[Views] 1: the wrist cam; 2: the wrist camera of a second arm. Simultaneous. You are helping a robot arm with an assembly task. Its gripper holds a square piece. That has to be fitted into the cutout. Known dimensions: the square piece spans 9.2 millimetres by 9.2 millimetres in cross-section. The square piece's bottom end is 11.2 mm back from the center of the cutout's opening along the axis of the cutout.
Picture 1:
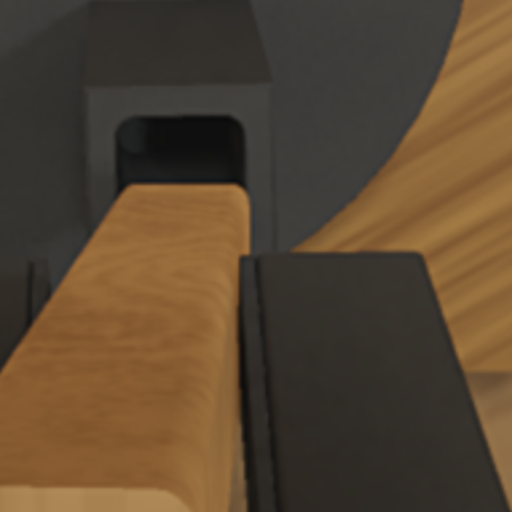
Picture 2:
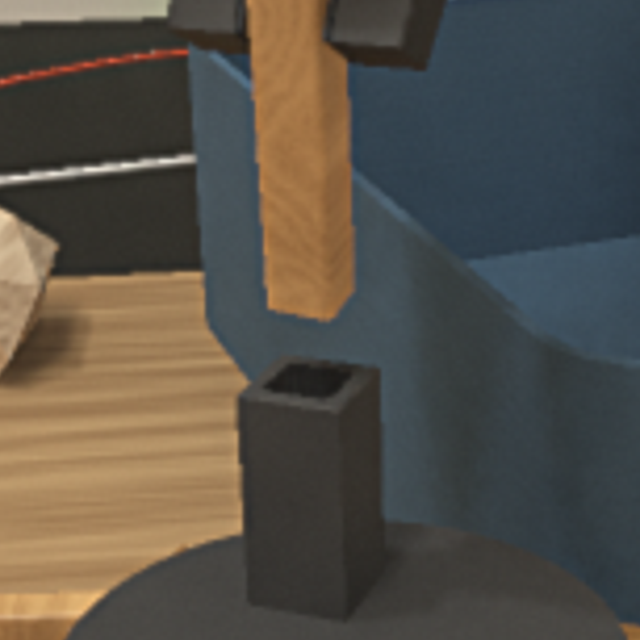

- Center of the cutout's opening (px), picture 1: (180, 179)
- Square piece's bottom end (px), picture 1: (184, 250)
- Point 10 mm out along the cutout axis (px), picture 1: (184, 221)
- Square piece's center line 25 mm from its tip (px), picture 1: (163, 311)
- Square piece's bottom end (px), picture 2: (311, 296)
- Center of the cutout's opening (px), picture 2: (308, 380)
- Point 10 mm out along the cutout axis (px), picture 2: (306, 309)
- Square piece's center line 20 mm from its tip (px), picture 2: (304, 159)
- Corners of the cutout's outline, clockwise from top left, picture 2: (258, 389), (289, 361), (357, 370), (329, 399)
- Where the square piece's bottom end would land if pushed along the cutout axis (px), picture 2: (314, 375)
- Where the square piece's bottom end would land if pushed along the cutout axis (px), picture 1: (180, 201)
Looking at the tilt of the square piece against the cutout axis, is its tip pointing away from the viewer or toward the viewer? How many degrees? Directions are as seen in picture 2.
Away, 12 deg
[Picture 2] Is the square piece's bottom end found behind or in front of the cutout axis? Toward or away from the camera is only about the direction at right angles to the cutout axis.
Behind
